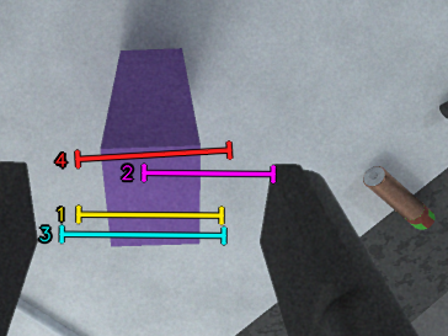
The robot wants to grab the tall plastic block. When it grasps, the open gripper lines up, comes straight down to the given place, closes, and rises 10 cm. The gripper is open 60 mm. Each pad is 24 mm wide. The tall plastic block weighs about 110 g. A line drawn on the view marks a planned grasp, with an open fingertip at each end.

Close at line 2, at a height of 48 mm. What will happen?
A finger hits the tall plastic block on the way in.
